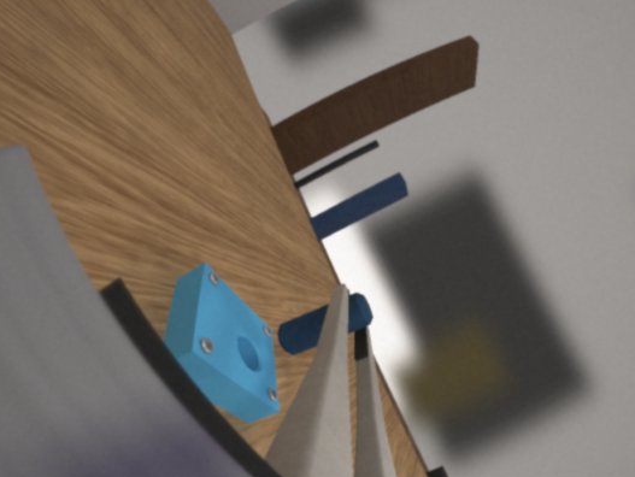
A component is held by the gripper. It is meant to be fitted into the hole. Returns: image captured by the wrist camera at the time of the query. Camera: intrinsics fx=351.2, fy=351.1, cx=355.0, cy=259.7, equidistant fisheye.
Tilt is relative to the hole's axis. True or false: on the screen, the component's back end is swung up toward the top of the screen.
False

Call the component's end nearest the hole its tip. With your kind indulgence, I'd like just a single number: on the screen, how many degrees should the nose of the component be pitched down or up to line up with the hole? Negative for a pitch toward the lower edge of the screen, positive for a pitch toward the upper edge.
-3°

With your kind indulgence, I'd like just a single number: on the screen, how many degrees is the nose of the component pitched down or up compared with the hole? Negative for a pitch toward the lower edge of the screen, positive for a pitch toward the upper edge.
+3°

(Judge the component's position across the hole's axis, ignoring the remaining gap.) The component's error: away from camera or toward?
Away from the camera.
